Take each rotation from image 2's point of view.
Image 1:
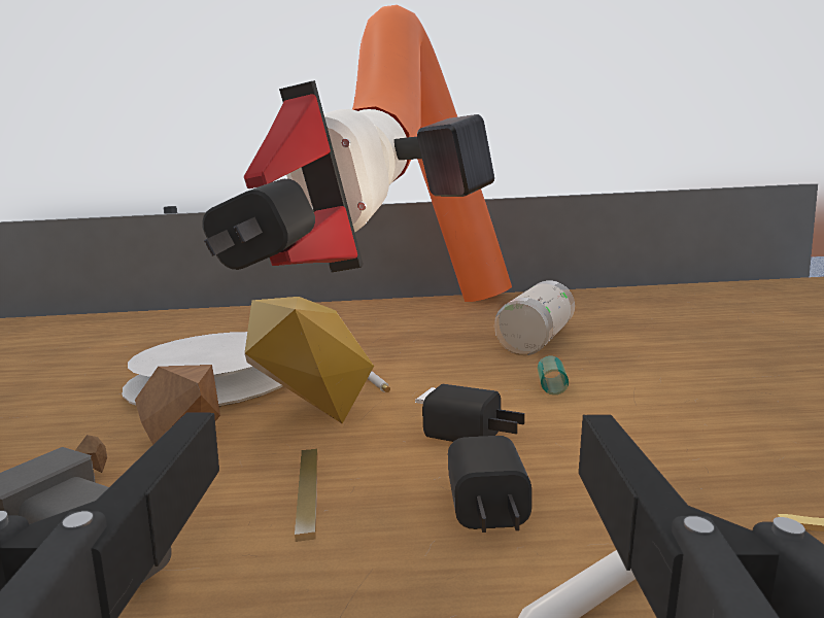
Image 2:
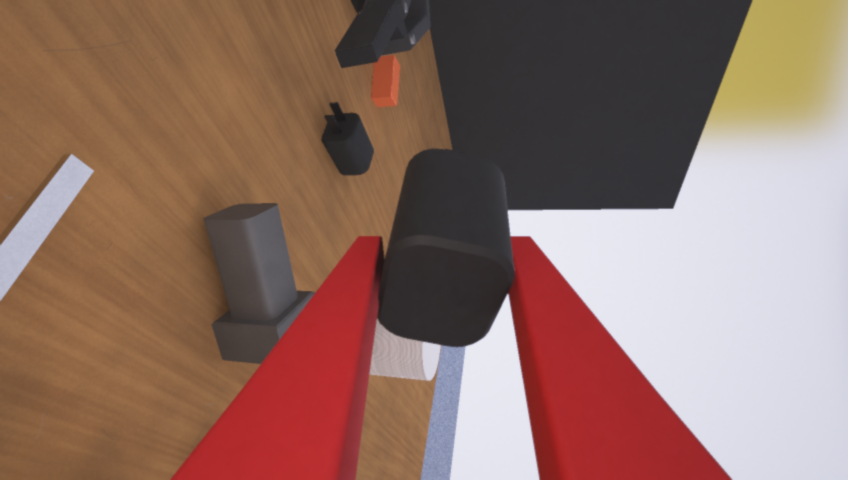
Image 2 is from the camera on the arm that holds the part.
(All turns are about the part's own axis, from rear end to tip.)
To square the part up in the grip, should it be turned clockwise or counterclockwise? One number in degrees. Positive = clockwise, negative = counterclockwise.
-12

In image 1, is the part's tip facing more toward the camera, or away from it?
toward

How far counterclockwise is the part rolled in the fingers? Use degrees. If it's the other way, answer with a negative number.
-12
